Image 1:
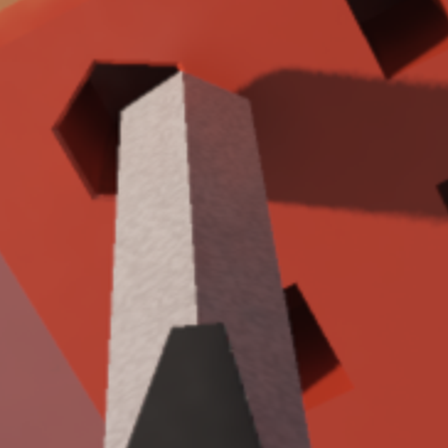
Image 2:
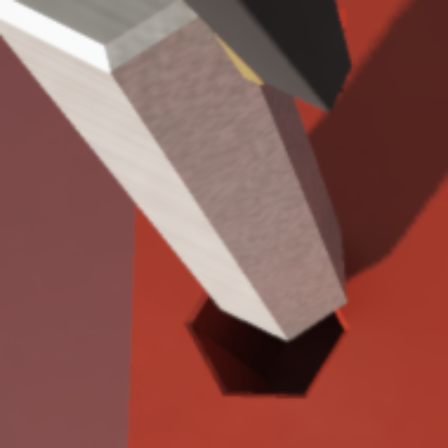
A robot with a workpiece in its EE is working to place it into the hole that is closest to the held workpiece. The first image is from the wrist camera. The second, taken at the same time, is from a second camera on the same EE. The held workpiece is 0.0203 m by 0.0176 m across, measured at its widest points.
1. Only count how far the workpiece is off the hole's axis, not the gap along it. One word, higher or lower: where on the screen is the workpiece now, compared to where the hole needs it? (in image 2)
higher

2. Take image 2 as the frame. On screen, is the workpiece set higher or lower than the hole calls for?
higher

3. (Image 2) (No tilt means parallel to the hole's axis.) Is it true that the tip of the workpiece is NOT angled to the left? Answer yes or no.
no

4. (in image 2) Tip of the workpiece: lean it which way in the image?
Right

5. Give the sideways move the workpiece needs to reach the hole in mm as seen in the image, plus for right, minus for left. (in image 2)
-3.3 mm

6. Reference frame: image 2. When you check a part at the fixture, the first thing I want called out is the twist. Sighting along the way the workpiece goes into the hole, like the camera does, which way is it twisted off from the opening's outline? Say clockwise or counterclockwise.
clockwise

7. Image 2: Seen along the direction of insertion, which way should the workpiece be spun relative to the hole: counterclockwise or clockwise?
It should be spun counterclockwise.

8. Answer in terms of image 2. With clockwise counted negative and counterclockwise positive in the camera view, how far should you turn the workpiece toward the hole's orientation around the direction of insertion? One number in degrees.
+23°
